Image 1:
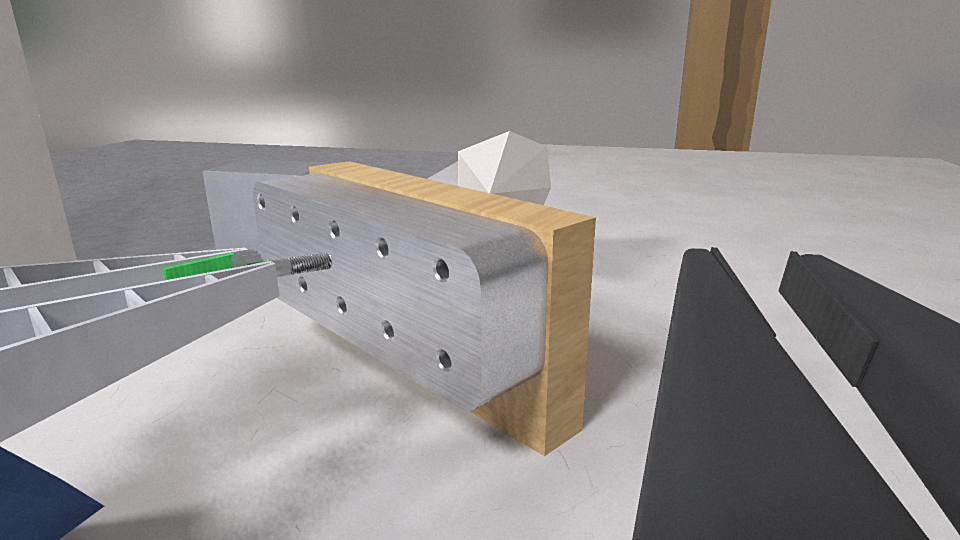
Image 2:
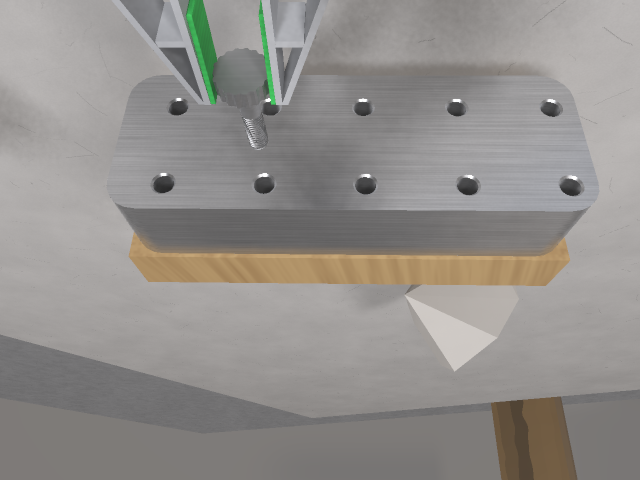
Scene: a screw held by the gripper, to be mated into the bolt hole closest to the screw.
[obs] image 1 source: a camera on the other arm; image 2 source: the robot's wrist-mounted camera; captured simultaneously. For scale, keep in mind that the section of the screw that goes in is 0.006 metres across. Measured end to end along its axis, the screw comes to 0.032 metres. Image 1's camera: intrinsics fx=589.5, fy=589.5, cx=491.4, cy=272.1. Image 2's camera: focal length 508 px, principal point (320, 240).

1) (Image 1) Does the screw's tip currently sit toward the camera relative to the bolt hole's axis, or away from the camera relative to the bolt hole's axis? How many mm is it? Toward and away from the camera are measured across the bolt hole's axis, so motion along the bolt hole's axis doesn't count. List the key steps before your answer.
Image 1: leading end at (328, 260), bolt hole at (382, 247)
Image 2: leading end at (258, 142), bolt hole at (263, 183)
Let g be the gap along the axis, d the offset away from image 1's camera, and s the offset downward in image 1
s ≈ -0.3 mm
In image 1 it looks 19.3 mm out along the axis: 0.85 g + 0.53 d = 19.3
In image 2 it looks 0.9 mm across the axis (right is positive): 0.99 d - 0.14 s = 0.9
Solving: g = 22.2 mm, d = 0.9 mm
Final answer: Away, 0.9 mm
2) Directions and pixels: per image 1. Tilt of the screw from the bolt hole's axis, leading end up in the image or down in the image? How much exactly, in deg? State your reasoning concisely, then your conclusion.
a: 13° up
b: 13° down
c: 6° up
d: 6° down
Leading end at (328, 260)
10 mm back along its center line: (302, 264)
If it were straight, that would be at (302, 267)
The difference has a component of 2.9 px up in the image
At about 2.92 px/mm, that's 2.9 / 2.92 = 1.0 mm
Its rear end leans asin(1.0 / 10) = 6° that way, so its leading end points down in the image
Final answer: d
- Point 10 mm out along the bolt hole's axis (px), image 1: (359, 253)
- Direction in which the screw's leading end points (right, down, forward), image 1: [0.70, -0.14, 0.70]
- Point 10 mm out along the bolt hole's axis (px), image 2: (260, 166)
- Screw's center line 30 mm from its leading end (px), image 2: (241, 75)
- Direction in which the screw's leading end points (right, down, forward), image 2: [0.03, 0.37, 0.93]
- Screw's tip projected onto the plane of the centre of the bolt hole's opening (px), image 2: (266, 183)
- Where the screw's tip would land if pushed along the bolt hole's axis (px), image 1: (380, 247)
